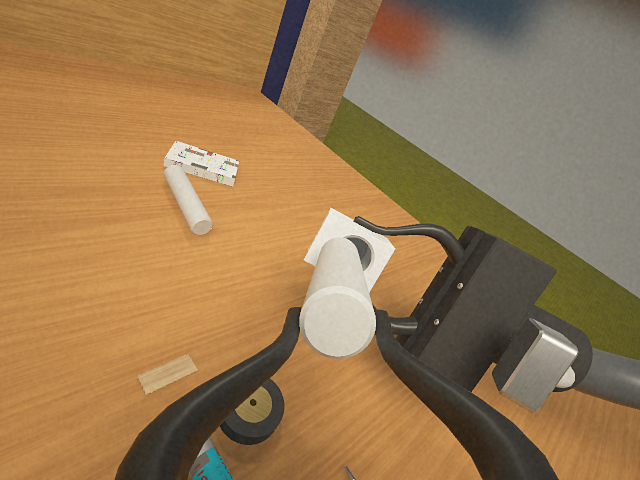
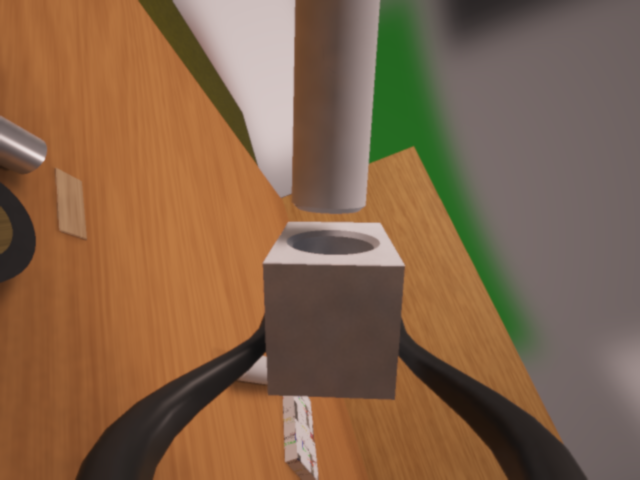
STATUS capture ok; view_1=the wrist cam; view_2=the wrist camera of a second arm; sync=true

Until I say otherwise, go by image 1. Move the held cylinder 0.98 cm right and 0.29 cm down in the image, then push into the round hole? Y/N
No. Tilt the held cylinder's tail end 2° down in the image, pivoting on its leading end. Then make that move, and slide it straight in.
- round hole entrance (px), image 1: (352, 256)
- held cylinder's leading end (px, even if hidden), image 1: (339, 255)
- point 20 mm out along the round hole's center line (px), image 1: (353, 263)
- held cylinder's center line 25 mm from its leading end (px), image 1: (338, 263)
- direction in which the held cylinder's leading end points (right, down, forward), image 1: [0.06, -0.15, 0.99]
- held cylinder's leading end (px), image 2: (328, 208)
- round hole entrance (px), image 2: (333, 240)
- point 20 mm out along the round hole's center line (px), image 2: (334, 183)
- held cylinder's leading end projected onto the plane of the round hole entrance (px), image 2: (327, 233)
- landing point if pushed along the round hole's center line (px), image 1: (339, 252)
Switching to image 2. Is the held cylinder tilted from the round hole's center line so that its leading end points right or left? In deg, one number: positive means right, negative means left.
-2
